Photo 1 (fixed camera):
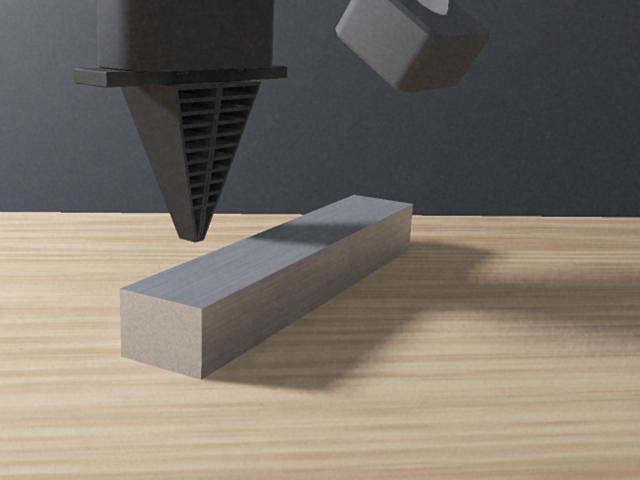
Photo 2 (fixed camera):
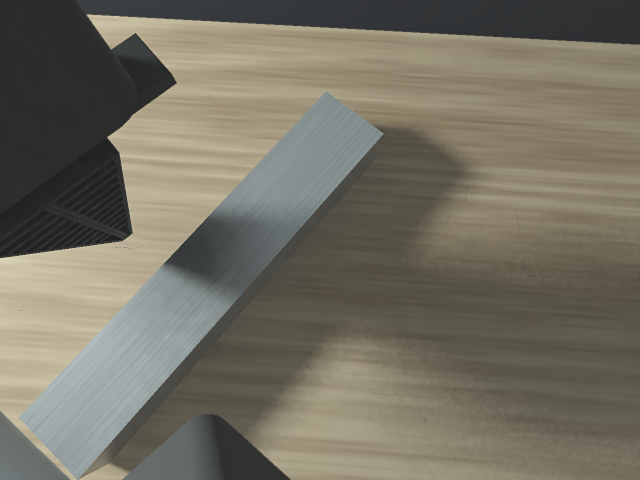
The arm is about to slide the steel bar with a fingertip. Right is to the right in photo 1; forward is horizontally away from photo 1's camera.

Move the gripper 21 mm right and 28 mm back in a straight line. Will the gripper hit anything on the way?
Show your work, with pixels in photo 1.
Path of the gripper's tip: (191, 239) to (228, 258)
Height above the table: 22 mm to 22 mm
After 26 mm, a finger hits the steel bar at (235, 242).
Answer: Yes
